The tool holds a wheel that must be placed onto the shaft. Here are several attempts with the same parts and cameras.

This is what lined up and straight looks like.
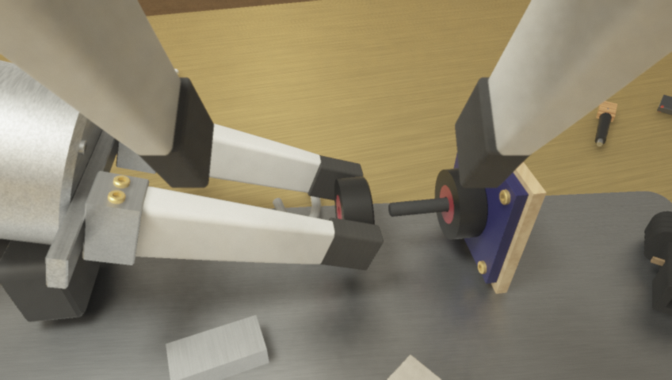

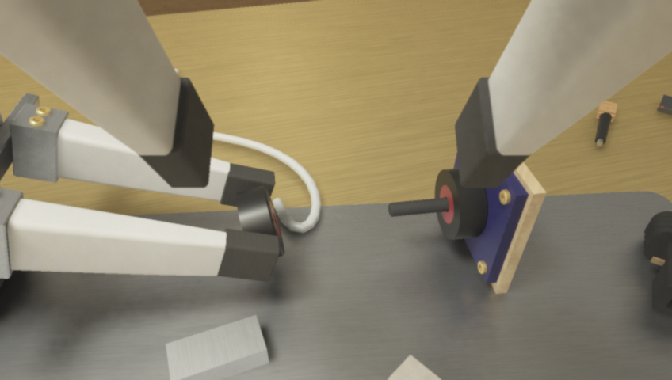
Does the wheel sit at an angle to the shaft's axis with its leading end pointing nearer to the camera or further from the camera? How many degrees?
2° nearer
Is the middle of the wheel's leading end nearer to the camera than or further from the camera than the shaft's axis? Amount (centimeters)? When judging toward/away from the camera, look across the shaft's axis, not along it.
0.15 cm further
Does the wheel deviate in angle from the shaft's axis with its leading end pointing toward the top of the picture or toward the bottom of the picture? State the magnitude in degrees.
11° up
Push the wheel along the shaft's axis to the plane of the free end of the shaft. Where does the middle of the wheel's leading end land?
(388, 209)

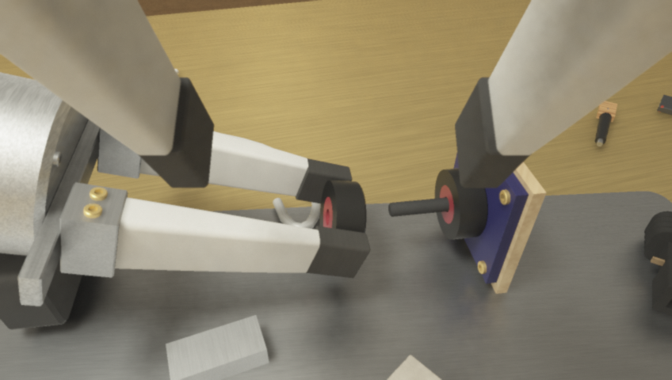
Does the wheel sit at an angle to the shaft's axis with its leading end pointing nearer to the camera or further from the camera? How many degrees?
8° further
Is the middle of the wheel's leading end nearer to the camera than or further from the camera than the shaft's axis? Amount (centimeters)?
0.29 cm nearer
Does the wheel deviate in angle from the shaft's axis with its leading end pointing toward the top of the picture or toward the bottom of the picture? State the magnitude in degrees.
7° down
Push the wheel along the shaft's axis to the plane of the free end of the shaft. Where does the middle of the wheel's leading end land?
(391, 214)

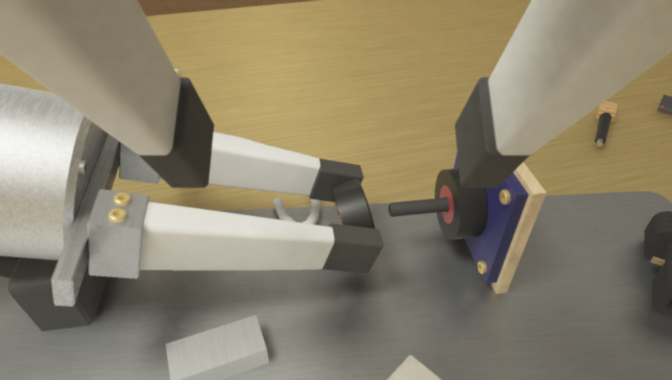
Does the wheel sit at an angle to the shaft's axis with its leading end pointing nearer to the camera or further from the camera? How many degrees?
5° nearer
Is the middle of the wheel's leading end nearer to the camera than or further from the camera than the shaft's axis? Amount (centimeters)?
0.17 cm further
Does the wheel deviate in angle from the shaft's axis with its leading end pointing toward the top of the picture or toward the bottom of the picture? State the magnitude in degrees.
11° up
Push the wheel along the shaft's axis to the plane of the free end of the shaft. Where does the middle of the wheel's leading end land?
(388, 210)

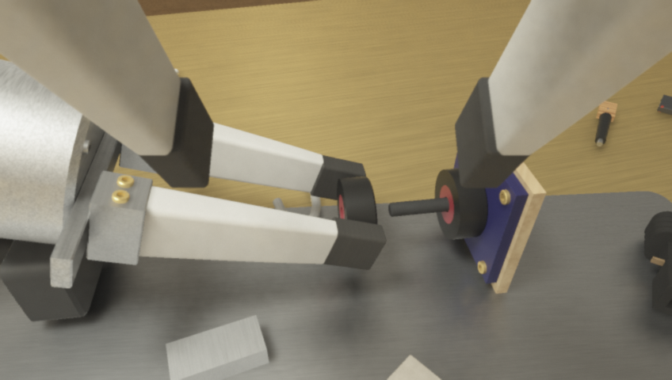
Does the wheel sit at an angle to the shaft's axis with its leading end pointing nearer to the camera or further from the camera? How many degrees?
0°
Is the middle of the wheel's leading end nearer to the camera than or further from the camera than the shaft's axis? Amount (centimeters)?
0.00 cm
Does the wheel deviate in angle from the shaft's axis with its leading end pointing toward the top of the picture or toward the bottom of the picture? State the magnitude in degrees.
0°
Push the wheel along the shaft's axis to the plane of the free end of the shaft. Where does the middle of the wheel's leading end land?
(389, 209)

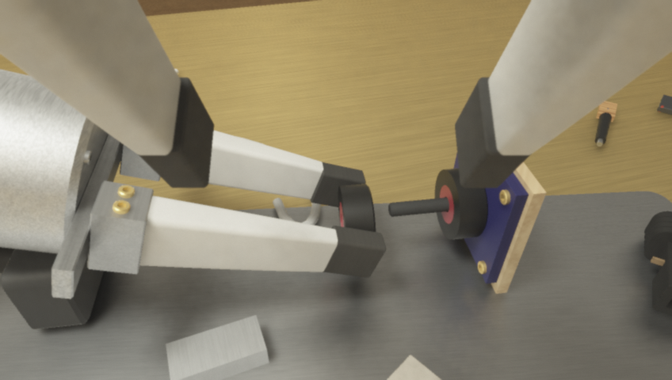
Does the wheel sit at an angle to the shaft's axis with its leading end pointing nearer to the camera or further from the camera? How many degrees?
2° nearer
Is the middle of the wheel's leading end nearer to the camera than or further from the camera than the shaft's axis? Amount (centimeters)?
0.07 cm further
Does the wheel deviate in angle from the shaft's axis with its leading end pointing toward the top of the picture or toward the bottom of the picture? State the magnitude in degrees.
1° down
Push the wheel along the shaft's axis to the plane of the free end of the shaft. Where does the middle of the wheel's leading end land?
(390, 217)

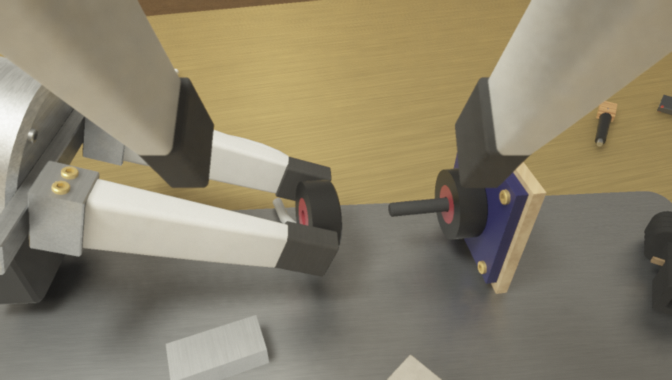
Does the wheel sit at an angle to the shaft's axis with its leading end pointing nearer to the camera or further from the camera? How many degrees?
11° further
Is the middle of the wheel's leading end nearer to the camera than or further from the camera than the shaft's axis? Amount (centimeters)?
0.02 cm further
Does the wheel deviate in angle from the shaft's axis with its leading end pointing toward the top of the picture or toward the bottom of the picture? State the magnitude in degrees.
0°
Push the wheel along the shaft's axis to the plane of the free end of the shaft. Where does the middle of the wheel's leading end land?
(389, 209)

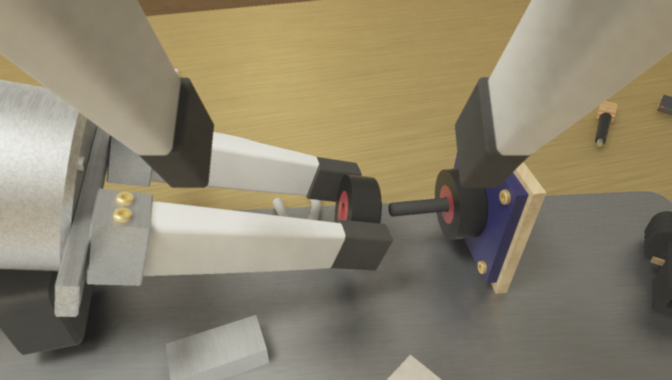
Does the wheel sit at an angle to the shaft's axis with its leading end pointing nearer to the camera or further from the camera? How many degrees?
7° further
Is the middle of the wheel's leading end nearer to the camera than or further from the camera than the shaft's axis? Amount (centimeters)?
0.25 cm nearer
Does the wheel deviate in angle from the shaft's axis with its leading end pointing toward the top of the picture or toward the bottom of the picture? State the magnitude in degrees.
10° down
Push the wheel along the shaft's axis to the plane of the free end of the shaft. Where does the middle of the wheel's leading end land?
(390, 211)
